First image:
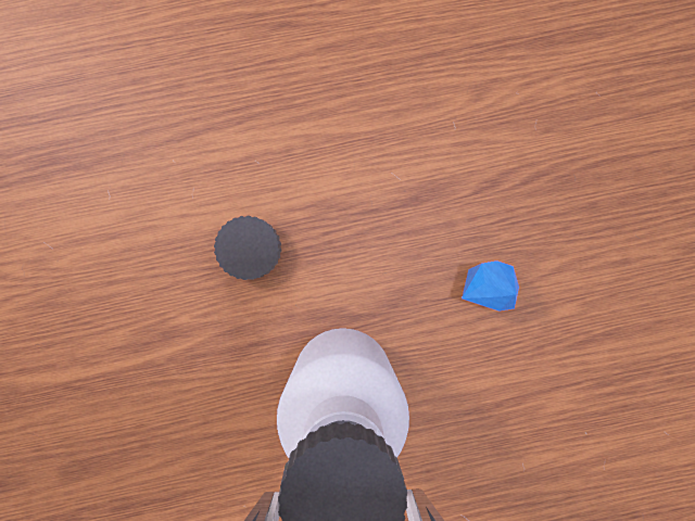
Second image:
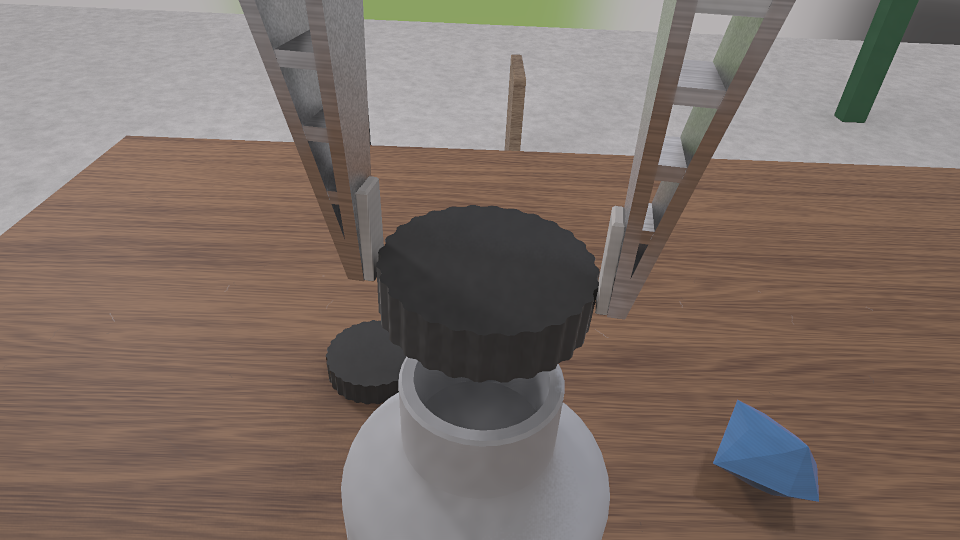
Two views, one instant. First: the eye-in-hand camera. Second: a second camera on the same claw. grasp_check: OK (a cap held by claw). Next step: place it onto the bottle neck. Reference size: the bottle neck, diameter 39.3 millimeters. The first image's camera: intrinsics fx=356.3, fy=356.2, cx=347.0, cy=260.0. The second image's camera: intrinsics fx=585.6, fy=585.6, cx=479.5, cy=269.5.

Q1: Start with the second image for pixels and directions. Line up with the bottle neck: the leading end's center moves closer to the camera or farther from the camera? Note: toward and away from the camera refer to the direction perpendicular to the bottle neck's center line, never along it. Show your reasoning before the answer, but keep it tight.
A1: The second image: leading end at (484, 304), bottle neck at (482, 375)
The first image: leading end at (342, 481), bottle neck at (343, 456)
Let g be the gap along the axis, d the offset away from the second image's camera, and s the offset to the right in the second image
s ≈ -0.3 mm
In the second image it looks 15.3 mm out along the axis: 0.7 g + 0.72 d = 15.3
In the first image it looks 8.3 mm out along the axis: 0.48 g - 0.87 d - 0.14 s = 8.3
Solving: g = 20.2 mm, d = 1.6 mm
So: closer
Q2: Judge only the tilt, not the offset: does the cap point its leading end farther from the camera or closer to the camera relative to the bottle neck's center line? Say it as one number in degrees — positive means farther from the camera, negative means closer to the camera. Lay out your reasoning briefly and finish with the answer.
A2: Leading end at (484, 304)
10 mm back along its center line: (488, 267)
If it were straight, that would be at (486, 267)
The difference has a component of 0.2 px closer to the camera
At about 2.77 px/mm, that's 0.2 / 2.77 = 0.1 mm
Its tail end leans asin(0.1 / 10) = 1° that way, so its leading end points farther from the camera
So: 1
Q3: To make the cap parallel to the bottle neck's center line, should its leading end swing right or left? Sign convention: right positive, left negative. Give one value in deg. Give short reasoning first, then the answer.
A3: Leading end at (484, 304)
10 mm back along its center line: (488, 267)
If it were straight, that would be at (486, 267)
The difference has a component of 1.3 px right
At about 4.79 px/mm, that's 1.3 / 4.79 = 0.3 mm
Its tail end leans asin(0.3 / 10) = 2° that way, so its leading end points left
So: 2
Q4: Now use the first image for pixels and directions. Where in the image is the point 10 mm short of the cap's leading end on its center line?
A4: (343, 498)
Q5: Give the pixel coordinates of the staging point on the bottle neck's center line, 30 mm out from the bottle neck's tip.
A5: (343, 502)
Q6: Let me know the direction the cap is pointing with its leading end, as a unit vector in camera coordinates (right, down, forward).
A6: [-0.04, 0.00, 1.00]
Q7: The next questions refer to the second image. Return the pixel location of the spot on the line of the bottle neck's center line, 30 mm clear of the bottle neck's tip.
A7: (487, 272)
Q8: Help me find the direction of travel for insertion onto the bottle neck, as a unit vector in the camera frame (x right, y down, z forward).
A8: [-0.04, 0.81, 0.58]
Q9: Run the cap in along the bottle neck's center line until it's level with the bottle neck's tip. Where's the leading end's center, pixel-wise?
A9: (481, 370)
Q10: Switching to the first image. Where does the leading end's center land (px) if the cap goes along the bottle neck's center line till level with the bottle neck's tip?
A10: (342, 453)
